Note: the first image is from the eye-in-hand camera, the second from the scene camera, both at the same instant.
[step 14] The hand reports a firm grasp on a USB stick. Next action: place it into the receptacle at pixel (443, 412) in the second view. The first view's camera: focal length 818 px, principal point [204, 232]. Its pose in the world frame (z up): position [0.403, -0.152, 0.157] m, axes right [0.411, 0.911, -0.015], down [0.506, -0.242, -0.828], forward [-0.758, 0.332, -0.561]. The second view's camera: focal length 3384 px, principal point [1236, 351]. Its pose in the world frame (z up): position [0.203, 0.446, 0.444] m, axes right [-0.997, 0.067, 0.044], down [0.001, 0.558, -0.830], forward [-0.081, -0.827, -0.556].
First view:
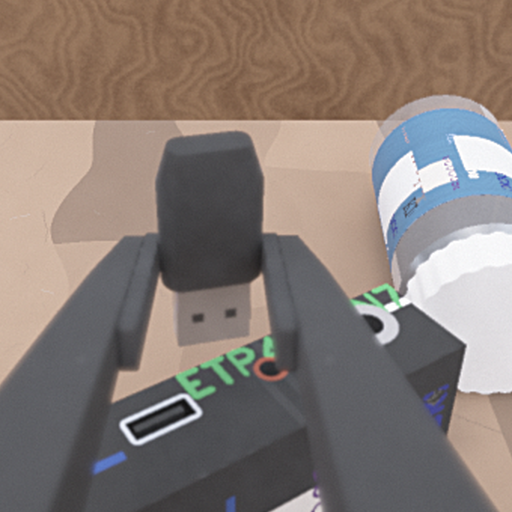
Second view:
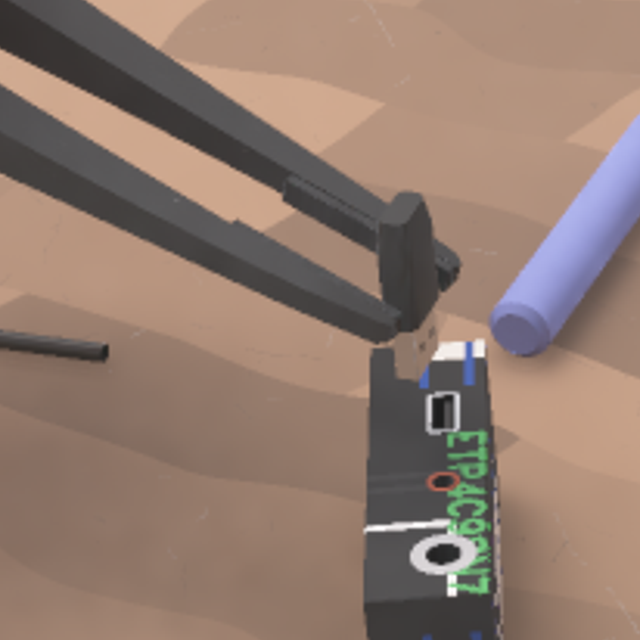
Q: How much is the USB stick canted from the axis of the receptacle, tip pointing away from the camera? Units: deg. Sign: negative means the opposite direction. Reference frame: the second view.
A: 0

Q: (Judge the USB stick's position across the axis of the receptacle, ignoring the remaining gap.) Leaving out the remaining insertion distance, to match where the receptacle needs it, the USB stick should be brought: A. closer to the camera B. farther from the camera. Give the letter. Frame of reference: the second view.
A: B

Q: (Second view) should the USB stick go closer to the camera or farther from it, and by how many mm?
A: farther from the camera, 8.5 mm

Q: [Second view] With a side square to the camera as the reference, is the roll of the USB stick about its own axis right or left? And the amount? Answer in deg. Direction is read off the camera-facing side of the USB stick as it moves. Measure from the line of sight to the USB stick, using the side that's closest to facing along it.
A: left, 23°

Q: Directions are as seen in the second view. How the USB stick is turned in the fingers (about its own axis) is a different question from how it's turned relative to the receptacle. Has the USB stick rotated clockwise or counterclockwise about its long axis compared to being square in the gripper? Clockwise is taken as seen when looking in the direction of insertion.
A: counterclockwise

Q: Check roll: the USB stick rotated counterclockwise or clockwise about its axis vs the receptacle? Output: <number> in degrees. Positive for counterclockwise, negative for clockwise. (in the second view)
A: -19

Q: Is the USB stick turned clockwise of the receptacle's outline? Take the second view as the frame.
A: Yes.

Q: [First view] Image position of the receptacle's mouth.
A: [161, 418]

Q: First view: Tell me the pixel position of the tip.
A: [211, 333]

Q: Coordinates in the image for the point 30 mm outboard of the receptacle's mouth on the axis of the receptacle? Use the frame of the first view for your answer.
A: [152, 283]

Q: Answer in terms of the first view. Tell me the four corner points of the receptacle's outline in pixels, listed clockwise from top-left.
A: [123, 424], [184, 396], [198, 413], [136, 442]

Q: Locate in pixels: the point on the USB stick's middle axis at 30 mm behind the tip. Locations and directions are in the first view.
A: [209, 176]

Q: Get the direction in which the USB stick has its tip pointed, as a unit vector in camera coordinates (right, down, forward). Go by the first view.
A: [0.02, 0.83, 0.56]

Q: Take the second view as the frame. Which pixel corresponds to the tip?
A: [418, 363]

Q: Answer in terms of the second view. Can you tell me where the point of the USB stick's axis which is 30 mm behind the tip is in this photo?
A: [404, 232]

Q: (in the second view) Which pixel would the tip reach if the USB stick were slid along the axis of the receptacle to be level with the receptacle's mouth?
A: [426, 438]

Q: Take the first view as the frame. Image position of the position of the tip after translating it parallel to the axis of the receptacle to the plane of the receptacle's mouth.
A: [212, 410]
